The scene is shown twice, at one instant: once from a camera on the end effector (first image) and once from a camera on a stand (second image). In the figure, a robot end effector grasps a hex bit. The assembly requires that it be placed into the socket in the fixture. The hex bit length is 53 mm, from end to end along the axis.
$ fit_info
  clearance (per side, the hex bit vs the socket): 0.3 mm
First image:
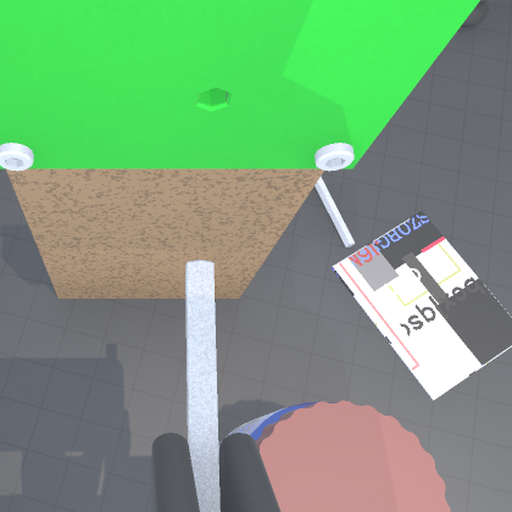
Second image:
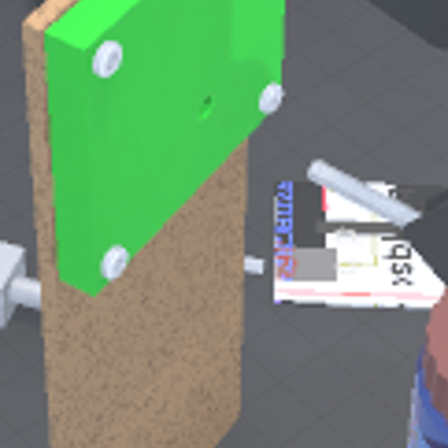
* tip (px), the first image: [199, 263]
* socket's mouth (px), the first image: [213, 99]
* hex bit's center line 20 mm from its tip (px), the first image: [202, 411]
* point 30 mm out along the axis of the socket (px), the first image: [223, 287]
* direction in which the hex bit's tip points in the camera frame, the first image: [0.01, -0.97, 0.23]
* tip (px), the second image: [312, 168]
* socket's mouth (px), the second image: [206, 107]
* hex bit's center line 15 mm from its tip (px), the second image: [379, 203]
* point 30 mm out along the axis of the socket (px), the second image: [335, 166]
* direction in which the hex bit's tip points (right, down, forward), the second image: [-0.82, -0.42, 0.40]
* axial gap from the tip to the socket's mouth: 27 mm
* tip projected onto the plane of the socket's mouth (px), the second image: [197, 115]
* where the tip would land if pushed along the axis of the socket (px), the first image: [192, 98]

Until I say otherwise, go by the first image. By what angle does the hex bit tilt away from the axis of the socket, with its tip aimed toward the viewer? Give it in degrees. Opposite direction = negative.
3

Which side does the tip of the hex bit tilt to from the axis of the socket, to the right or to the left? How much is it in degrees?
1° right

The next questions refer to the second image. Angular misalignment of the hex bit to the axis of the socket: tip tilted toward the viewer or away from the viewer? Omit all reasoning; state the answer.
toward

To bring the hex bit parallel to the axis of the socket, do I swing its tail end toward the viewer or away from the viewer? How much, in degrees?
2° toward
